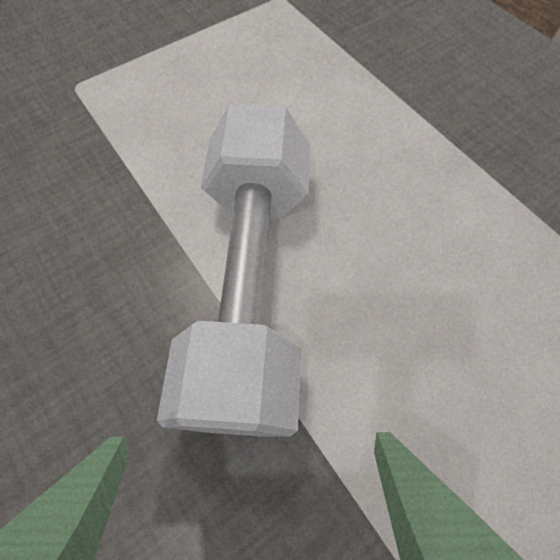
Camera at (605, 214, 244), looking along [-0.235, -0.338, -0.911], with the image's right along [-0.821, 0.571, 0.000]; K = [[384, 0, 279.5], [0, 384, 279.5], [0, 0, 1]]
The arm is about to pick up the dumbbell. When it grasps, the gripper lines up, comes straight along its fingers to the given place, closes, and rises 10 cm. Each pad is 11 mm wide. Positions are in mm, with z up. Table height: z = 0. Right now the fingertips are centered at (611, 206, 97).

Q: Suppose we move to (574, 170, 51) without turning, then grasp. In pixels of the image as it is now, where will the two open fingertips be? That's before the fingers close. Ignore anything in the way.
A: (195, 341) and (364, 338)

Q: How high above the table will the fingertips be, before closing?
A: 51 mm

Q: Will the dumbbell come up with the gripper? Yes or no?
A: No

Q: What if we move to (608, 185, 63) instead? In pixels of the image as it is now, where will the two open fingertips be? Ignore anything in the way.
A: (140, 401) and (332, 398)

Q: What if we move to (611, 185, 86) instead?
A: (114, 399) and (334, 395)

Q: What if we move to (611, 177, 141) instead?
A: (22, 348) and (342, 343)

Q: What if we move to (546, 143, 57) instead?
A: (213, 268) and (374, 266)

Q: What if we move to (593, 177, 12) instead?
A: (186, 385) and (334, 383)

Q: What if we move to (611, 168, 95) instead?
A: (86, 359) and (311, 355)
